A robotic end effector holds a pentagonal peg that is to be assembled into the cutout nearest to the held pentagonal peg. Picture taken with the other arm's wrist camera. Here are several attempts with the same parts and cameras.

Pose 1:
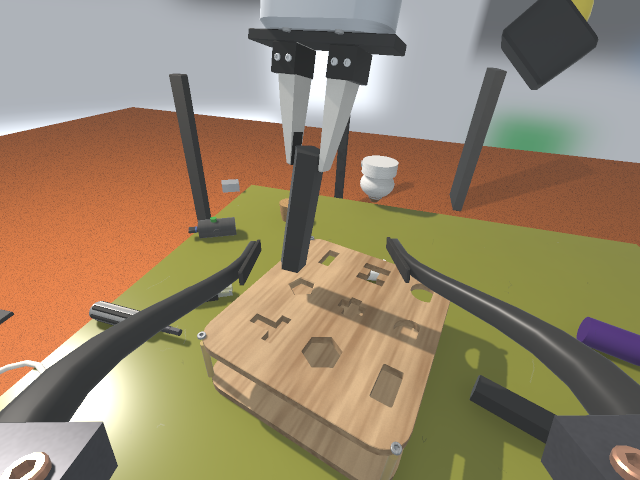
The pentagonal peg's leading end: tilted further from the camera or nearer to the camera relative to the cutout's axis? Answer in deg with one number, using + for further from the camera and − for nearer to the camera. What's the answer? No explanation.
1.3

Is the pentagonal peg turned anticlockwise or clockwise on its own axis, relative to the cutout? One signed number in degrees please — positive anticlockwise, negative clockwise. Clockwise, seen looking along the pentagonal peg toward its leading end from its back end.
-17.0
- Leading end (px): (292, 264)
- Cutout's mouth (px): (302, 286)
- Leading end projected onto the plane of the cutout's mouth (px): (292, 284)

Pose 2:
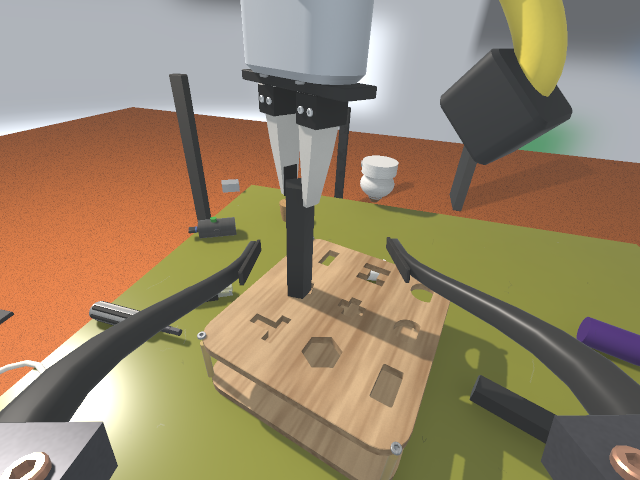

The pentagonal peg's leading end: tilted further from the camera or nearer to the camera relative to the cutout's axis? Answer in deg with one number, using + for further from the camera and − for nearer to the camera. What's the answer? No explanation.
0.0

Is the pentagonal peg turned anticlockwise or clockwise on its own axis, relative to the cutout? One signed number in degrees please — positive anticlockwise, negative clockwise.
-19.4
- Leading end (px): (298, 290)
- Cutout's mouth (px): (302, 286)
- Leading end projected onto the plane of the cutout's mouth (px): (298, 290)

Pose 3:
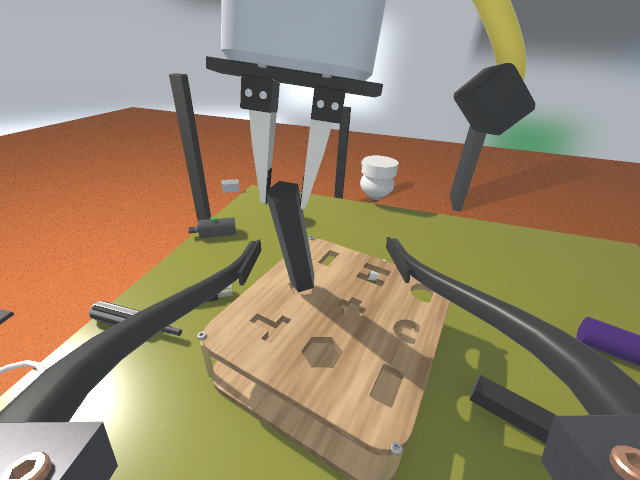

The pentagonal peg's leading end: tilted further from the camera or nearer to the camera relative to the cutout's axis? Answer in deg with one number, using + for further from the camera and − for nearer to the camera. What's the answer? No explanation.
13.9

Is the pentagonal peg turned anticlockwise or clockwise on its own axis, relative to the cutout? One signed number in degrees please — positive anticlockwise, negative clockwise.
8.0
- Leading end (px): (303, 281)
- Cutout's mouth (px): (302, 286)
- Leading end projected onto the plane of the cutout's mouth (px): (303, 287)

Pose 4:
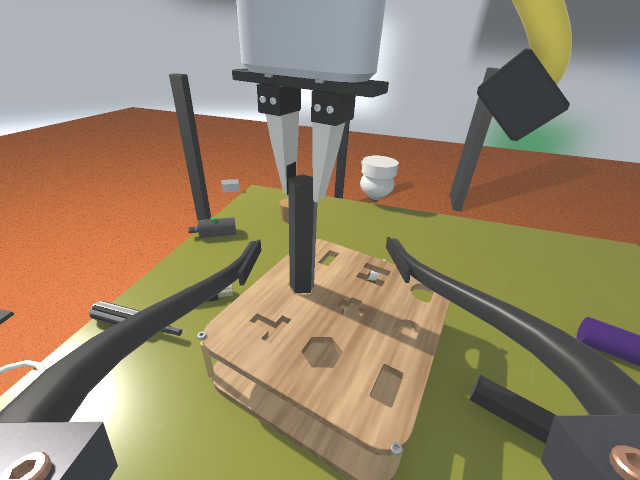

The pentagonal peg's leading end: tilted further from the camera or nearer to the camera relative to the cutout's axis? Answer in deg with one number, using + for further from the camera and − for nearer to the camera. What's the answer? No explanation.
0.0

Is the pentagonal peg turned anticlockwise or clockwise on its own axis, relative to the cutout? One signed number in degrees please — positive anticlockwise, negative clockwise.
0.0
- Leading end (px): (302, 285)
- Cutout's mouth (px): (302, 286)
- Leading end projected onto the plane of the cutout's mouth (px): (302, 286)

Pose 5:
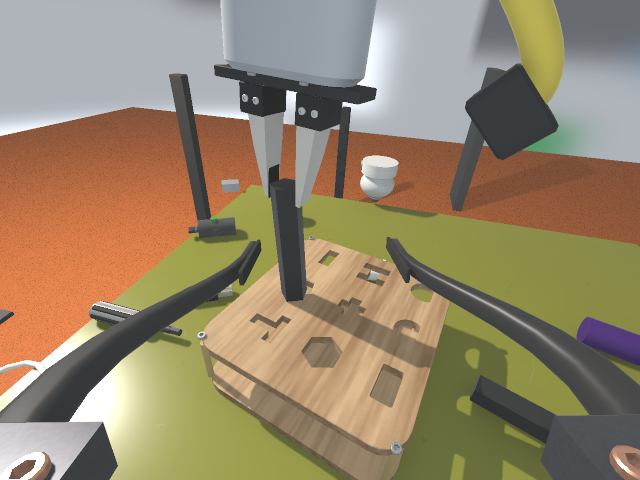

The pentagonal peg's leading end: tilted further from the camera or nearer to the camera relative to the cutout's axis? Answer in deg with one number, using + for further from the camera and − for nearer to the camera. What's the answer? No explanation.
-1.2

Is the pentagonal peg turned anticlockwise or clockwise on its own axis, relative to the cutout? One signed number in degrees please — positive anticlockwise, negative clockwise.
0.0
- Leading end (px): (294, 293)
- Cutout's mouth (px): (302, 286)
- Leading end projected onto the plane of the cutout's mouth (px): (294, 294)

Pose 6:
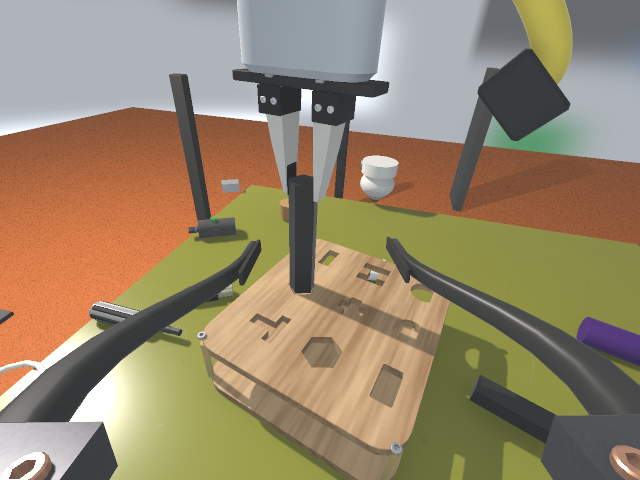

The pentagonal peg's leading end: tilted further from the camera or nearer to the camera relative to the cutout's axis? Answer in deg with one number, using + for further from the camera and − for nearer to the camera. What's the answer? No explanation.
0.0

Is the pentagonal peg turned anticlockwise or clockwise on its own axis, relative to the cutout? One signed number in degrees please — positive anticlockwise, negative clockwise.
0.0
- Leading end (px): (302, 285)
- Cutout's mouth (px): (302, 286)
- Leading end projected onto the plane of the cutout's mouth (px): (302, 286)

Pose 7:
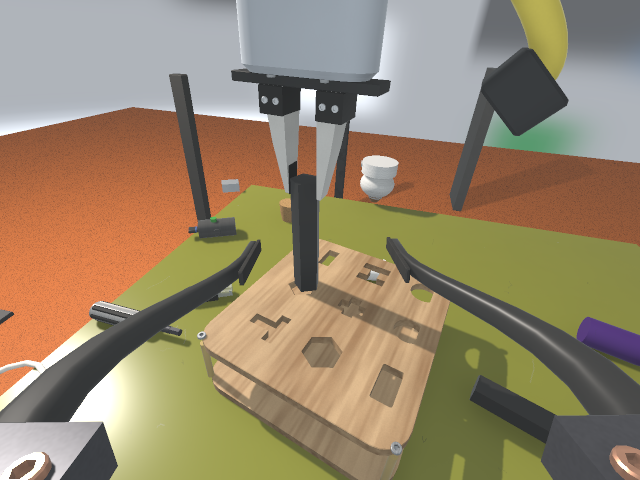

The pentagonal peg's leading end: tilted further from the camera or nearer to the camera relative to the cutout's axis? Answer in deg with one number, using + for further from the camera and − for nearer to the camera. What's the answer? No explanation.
0.3

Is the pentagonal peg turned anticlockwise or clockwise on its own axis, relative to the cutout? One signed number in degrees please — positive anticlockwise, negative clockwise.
4.6
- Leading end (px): (307, 284)
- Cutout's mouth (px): (302, 286)
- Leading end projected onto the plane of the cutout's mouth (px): (307, 284)
